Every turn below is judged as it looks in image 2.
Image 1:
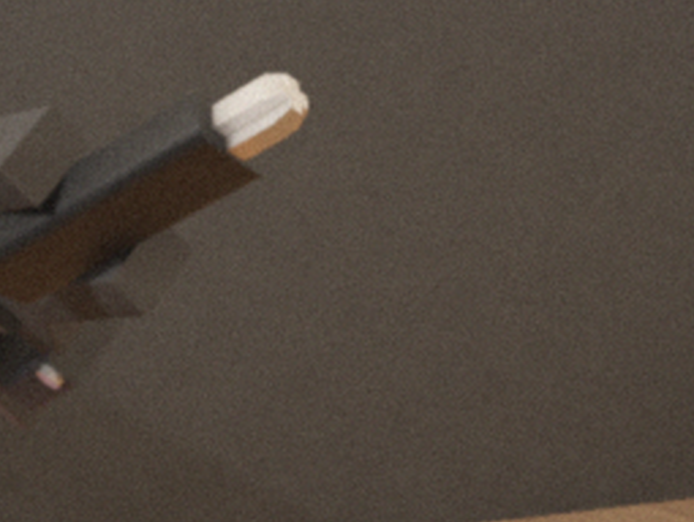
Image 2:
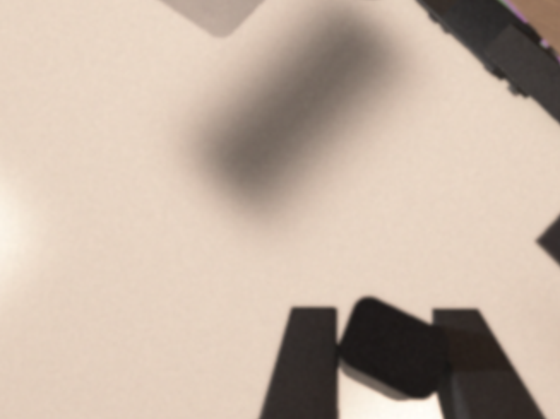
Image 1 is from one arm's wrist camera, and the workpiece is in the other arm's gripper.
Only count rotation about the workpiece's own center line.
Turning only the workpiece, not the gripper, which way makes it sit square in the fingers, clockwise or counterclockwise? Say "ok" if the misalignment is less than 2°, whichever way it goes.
counterclockwise
